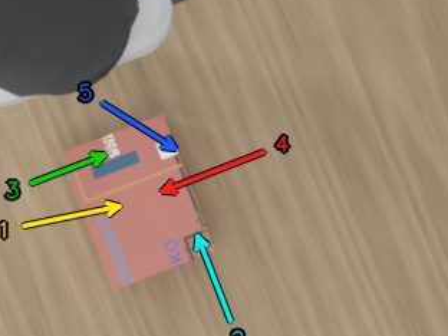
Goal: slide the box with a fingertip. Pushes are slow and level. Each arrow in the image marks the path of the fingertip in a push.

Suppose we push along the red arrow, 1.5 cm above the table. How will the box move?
It slides along with almost no turn.
